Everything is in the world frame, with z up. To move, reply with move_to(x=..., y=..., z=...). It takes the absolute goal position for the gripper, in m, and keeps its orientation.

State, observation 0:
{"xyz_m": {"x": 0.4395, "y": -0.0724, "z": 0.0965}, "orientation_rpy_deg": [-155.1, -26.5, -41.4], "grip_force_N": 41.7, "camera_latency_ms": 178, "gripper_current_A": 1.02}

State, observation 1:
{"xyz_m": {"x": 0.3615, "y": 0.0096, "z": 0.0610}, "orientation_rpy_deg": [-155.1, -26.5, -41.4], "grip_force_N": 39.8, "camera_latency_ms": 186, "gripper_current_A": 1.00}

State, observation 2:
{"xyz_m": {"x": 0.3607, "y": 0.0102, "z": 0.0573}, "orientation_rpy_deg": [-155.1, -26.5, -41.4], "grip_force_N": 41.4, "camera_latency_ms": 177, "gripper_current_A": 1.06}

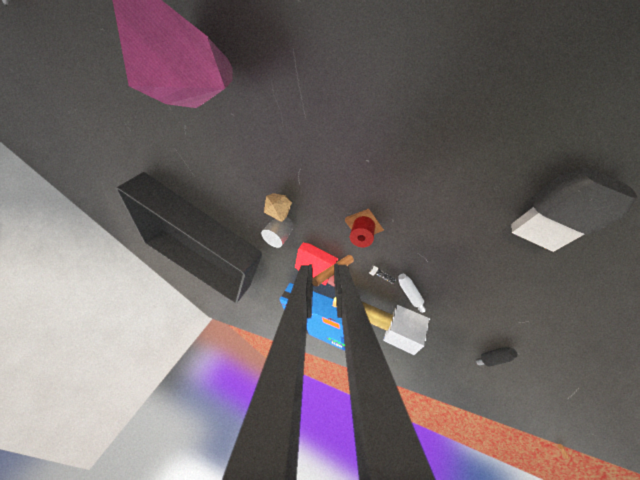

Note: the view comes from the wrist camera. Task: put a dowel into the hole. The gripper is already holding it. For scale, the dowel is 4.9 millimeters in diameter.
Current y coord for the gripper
0.0102 m

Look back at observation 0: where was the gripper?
{"x": 0.4395, "y": -0.0724, "z": 0.0965}
